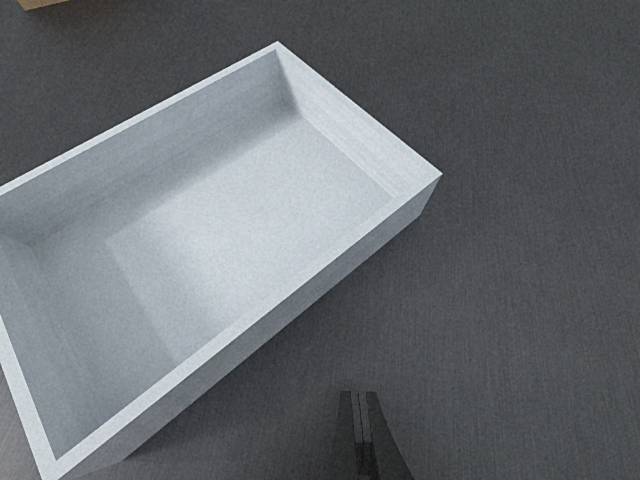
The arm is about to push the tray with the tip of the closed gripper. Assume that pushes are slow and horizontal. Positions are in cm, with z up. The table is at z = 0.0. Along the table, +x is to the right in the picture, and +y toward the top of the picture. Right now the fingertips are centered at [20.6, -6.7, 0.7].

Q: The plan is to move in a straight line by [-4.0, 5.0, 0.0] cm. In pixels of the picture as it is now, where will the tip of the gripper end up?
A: [250, 264]

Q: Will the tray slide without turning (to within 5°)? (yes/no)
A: yes
